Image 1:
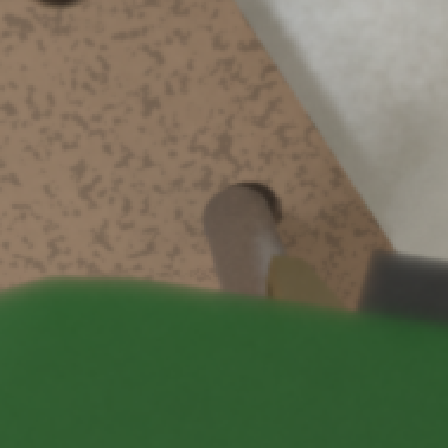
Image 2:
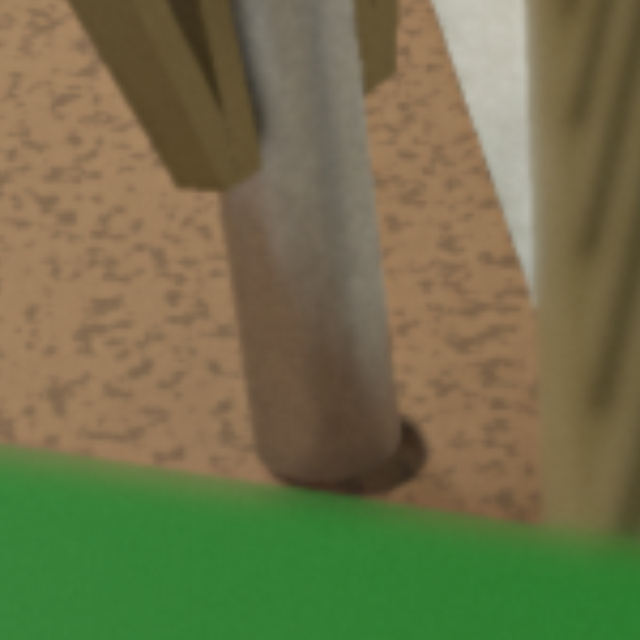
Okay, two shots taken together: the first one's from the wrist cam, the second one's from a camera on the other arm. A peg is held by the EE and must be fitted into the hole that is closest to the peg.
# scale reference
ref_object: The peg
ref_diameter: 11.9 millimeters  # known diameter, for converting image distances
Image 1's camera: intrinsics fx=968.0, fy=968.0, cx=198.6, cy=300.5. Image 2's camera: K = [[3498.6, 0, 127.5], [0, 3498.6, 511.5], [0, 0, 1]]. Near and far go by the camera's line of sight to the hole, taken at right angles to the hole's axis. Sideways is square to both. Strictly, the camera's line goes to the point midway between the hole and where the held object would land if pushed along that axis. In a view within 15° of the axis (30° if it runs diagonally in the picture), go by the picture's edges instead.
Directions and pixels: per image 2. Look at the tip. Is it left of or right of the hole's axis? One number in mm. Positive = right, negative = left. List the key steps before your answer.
Tip at (327, 437), hole at (347, 450)
Gap along the axis ≈ 0.5 mm
Pushed straight in, it lands at (327, 442)
Its miss has a component of 19.6 px left
Scale that way ≈ 12.48 px/mm
Offset = 19.6 / 12.48 = 1.6 mm
=> -1.6
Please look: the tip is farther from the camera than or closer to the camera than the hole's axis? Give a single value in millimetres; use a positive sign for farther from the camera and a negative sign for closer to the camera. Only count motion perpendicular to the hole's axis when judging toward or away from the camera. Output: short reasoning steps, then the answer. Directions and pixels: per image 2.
Image 2: tip at (327, 437), hole at (347, 450)
Image 1: tip at (235, 216), hole at (245, 215)
Let g be the gap along the axis, d the offset away from image 2's camera, and s the offset to the right in image 2
s ≈ -1.6 mm
In image 2 it looks 1.1 mm out along the axis: 0.82 g + 0.58 d = 1.1
In image 1 it looks -0.6 mm out along the axis: 0.52 g - 0.86 d - 0.05 s = -0.6
Solving: g = 0.5 mm, d = 1.1 mm
=> 1.1
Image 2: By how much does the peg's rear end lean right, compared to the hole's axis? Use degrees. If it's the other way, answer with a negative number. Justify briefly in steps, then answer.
Tip at (327, 437)
30 mm back along its center line: (286, 117)
If it were straight, that would be at (310, 111)
The difference has a component of 24.6 px left
At about 13.31 px/mm, that's 24.6 / 13.31 = 1.8 mm
Its rear end leans asin(1.8 / 30) = 3° that way, so its tip points right
=> -3
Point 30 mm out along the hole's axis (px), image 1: (290, 307)
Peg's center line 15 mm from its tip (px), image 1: (251, 263)
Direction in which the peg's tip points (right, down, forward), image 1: [-0.14, -0.58, 0.80]
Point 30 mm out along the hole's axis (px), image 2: (332, 124)
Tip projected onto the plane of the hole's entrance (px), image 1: (235, 214)
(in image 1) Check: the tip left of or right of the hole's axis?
Left
